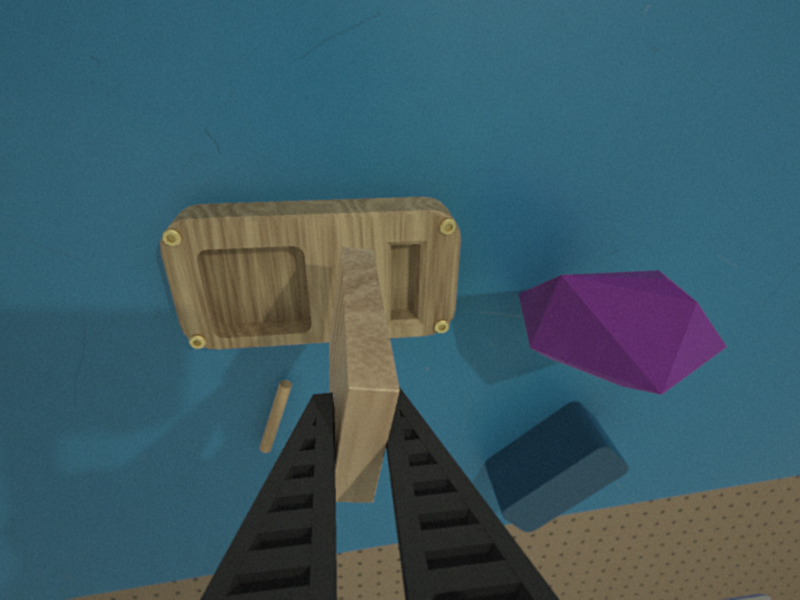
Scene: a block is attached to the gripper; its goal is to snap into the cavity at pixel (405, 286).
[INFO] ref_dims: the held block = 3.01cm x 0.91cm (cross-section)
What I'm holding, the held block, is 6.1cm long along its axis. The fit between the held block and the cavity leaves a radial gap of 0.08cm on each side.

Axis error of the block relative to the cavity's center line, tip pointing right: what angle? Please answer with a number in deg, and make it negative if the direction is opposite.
0
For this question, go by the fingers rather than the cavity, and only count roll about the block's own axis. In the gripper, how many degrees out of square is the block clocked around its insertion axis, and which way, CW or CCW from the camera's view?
11° CW
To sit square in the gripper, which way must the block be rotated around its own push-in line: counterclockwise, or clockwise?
It must be rotated counterclockwise, by 11 degrees.
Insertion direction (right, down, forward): [-0.12, -0.49, 0.86]
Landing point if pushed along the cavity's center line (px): (347, 255)
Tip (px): (350, 293)
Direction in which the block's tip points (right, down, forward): [-0.12, -0.49, 0.86]
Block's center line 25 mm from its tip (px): (353, 341)
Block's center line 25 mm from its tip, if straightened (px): (353, 341)
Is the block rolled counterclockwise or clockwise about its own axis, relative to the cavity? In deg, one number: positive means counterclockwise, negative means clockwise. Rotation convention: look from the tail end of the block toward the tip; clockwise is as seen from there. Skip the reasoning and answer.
-10
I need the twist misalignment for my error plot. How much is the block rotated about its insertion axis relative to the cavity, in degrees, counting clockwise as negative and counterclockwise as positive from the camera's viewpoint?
-10°
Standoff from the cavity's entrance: 27.4 mm
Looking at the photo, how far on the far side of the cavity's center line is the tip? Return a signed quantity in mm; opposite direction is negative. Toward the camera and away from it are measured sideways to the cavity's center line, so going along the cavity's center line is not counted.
-16.6
